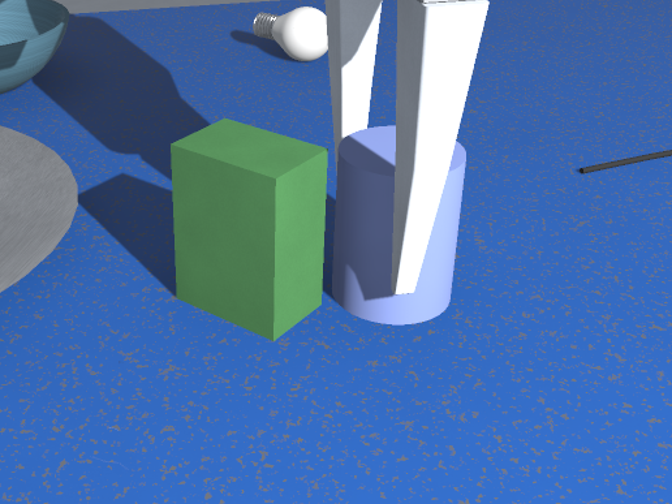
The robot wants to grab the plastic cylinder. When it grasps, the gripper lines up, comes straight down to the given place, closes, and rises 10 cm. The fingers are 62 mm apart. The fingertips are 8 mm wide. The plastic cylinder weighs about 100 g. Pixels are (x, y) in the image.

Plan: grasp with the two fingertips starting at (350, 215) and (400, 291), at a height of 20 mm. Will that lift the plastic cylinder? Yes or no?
Yes
